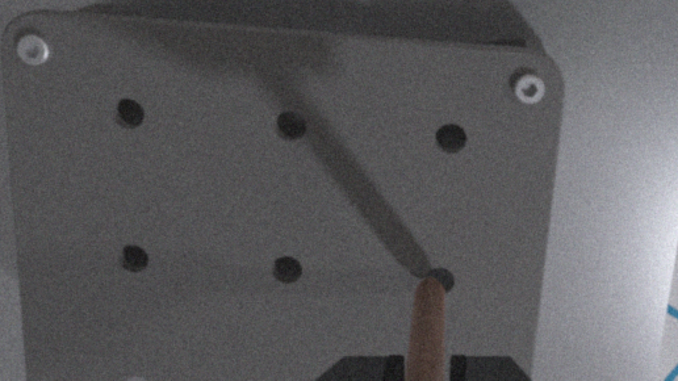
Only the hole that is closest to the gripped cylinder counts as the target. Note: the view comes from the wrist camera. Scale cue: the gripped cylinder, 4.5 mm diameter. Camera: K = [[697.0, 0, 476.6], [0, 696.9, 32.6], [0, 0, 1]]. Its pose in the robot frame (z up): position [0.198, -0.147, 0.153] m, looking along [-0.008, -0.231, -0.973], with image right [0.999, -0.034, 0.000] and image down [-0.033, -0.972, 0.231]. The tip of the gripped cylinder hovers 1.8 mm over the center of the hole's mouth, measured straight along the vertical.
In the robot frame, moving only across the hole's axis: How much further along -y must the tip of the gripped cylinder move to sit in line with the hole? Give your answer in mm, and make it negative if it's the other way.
0.2
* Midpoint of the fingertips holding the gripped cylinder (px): (427, 372)
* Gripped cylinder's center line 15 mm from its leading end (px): (427, 328)
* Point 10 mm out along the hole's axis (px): (435, 321)
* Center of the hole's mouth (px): (439, 281)
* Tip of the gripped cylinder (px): (430, 287)
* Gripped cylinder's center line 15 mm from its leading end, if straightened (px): (422, 352)
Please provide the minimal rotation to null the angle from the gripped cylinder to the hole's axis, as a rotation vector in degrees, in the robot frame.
[13, -3, 0]
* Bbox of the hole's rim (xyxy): [424, 267, 454, 294]
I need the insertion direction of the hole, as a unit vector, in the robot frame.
[0.00, 0.00, -1.00]
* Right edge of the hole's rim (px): (454, 282)
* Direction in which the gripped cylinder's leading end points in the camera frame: [-0.05, -0.01, 1.00]
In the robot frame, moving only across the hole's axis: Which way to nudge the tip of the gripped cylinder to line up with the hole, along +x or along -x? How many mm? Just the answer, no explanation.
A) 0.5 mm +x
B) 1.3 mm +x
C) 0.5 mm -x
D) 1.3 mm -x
B
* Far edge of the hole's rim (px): (438, 294)
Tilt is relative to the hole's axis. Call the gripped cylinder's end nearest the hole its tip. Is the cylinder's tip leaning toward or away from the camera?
It's leaning away from the camera.
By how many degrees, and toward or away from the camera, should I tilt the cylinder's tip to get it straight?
13 degrees, toward the camera.
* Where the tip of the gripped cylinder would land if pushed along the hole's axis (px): (431, 280)
